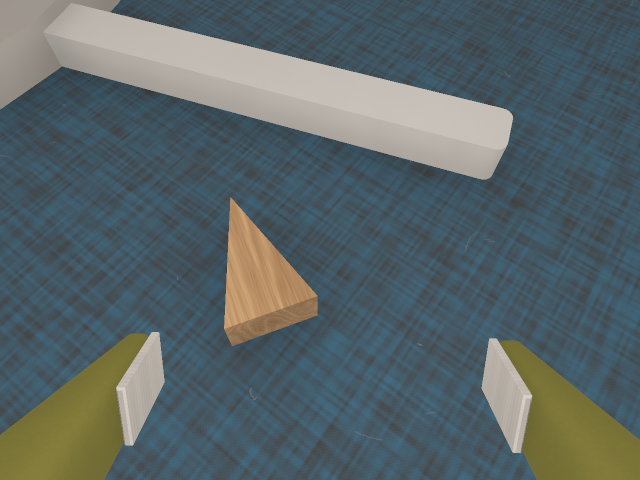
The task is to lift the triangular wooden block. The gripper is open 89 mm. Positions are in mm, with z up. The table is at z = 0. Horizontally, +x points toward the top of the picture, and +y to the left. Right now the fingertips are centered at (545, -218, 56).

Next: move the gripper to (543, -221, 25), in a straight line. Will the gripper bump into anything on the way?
No.

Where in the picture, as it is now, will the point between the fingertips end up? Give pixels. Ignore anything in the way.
(332, 395)

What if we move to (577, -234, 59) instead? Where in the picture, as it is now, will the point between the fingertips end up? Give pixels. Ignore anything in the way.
(377, 255)

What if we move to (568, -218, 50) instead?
(322, 294)
